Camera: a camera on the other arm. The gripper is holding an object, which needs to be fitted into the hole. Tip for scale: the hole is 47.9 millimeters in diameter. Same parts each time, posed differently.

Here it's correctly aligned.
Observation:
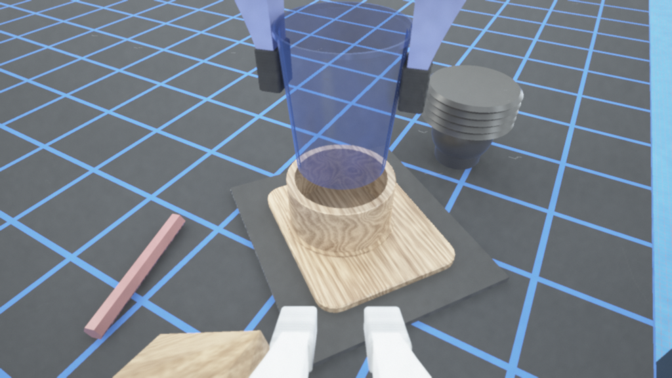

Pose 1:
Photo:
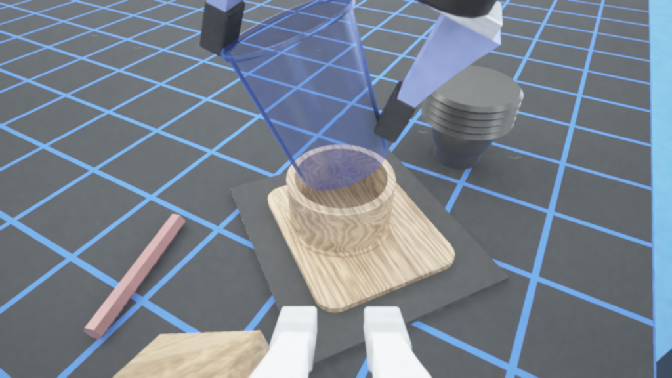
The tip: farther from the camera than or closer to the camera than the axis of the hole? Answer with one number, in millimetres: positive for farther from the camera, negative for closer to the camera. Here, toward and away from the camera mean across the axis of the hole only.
-7
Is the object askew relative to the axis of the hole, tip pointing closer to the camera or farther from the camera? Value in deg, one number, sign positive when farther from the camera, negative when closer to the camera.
-6

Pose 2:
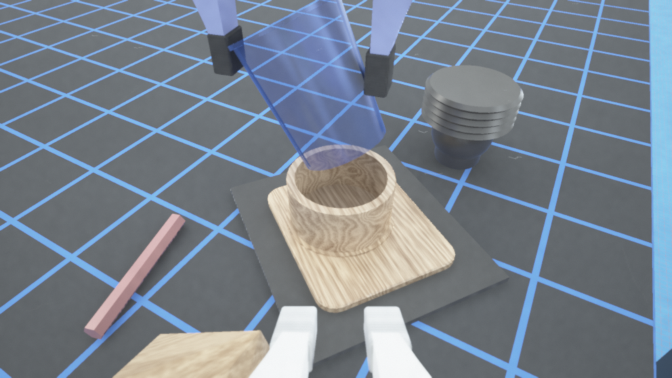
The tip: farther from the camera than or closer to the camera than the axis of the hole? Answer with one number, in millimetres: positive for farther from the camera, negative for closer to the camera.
8
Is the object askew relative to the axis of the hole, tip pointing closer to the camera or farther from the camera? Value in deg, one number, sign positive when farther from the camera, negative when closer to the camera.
-15

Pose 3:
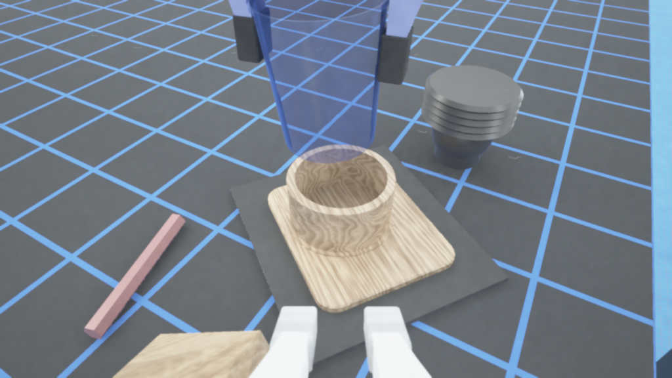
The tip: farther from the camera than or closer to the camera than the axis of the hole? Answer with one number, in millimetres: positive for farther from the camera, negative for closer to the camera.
7
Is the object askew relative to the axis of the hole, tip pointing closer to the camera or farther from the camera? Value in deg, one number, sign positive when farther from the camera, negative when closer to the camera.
2
